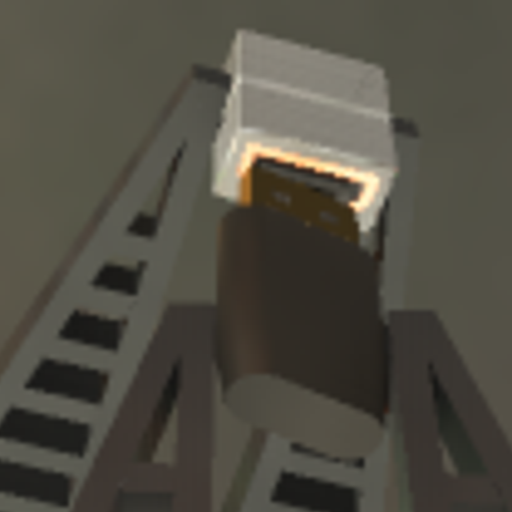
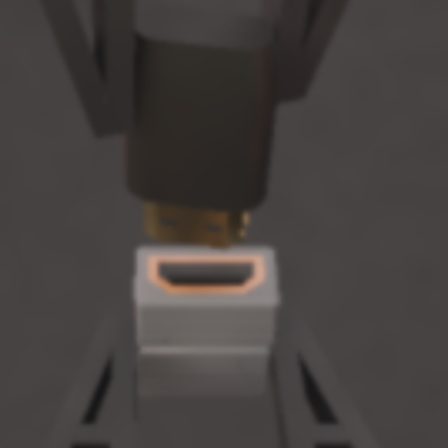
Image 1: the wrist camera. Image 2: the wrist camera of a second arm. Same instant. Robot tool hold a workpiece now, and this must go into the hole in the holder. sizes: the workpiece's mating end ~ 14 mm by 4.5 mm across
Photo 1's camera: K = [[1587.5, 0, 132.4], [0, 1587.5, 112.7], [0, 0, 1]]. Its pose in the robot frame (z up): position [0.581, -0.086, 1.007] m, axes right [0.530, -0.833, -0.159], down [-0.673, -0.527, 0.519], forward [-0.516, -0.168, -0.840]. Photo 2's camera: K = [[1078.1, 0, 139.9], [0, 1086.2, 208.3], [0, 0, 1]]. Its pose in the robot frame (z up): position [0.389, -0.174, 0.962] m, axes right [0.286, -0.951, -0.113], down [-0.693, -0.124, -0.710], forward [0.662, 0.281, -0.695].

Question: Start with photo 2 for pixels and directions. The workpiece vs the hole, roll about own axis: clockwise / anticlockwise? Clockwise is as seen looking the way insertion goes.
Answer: clockwise

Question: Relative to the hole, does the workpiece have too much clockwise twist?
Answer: Yes.

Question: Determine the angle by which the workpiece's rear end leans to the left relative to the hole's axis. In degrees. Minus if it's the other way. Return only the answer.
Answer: 0

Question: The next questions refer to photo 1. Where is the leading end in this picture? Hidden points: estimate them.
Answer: x=294, y=198

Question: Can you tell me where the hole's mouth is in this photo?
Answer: x=305, y=182

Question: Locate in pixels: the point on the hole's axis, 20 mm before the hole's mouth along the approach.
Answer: x=311, y=291

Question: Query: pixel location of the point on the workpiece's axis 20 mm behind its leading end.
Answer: x=300, y=313

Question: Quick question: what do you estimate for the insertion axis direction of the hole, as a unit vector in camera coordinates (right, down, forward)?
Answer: [0.06, -0.56, 0.82]

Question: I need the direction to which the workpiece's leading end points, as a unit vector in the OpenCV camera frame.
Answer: [0.06, -0.56, 0.82]

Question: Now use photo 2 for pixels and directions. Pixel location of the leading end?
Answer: x=192, y=235

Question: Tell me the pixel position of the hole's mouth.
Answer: x=206, y=273

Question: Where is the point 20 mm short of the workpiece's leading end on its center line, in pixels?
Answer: x=198, y=126

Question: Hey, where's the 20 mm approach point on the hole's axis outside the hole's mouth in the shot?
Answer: x=213, y=171

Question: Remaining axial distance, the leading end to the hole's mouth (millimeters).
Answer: 6.1 mm

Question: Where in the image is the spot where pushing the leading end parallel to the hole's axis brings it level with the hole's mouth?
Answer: x=191, y=264

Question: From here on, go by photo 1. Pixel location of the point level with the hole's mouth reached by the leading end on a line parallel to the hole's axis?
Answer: x=293, y=167
